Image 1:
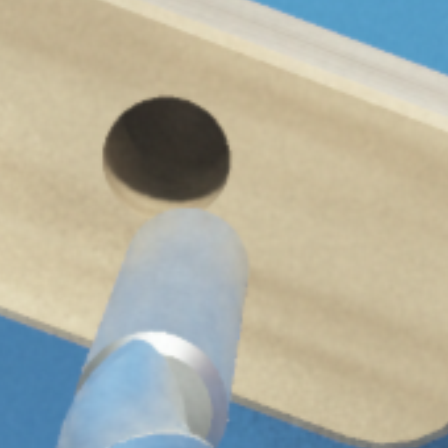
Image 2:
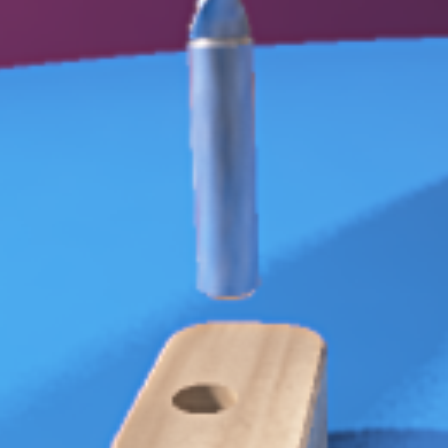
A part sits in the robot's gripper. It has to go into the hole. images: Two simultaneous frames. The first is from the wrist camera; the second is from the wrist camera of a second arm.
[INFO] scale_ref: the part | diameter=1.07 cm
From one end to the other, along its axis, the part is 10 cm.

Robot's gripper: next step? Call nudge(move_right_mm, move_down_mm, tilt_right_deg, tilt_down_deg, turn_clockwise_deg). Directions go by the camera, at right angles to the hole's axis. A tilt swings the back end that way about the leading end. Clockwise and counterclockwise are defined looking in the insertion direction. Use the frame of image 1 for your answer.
nudge(-3.0, -5.7, 0, 0, 0)
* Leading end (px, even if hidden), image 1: (187, 266)
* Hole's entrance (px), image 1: (166, 159)
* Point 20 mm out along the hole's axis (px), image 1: (151, 203)
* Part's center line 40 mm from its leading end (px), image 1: (155, 392)
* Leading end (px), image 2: (229, 291)
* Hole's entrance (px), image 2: (205, 398)
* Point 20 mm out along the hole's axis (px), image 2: (199, 294)
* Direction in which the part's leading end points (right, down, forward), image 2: [0.01, 0.90, 0.44]
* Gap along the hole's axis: 18.9 mm
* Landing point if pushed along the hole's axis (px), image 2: (232, 387)
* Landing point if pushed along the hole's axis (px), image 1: (199, 219)
